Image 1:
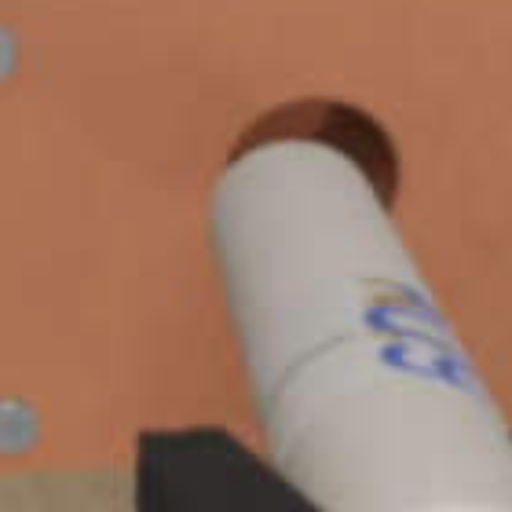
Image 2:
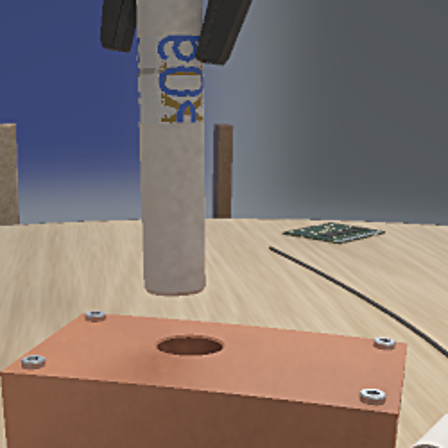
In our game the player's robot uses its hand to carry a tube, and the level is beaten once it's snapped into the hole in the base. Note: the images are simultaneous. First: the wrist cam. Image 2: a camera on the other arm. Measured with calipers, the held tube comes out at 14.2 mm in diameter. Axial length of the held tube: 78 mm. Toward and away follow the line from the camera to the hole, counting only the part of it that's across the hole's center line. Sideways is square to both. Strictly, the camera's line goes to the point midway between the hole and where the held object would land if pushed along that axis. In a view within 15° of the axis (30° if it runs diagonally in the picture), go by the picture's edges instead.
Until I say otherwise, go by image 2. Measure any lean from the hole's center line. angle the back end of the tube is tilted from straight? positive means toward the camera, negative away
-2°

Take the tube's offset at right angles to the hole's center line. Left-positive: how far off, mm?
3.5 mm

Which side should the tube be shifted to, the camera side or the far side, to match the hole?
The camera side, 2.0 mm.

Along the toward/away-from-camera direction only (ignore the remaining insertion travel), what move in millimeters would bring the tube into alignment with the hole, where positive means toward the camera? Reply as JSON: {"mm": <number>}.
{"mm": 2.0}

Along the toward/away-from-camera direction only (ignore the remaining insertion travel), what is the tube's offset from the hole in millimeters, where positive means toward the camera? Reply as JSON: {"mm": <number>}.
{"mm": -2.0}

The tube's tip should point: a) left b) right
a
